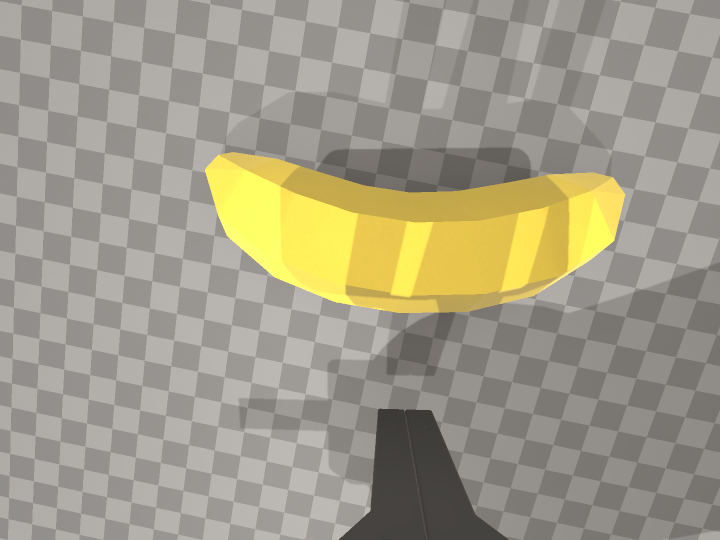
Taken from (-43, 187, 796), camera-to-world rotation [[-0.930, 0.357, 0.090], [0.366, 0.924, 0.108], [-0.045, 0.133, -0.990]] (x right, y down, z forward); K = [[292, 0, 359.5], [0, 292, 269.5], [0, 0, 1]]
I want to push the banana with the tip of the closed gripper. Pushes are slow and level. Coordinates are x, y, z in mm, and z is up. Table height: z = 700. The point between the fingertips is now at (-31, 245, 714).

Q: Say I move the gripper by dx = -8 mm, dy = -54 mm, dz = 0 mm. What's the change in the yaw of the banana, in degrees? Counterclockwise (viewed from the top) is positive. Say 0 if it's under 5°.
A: -16
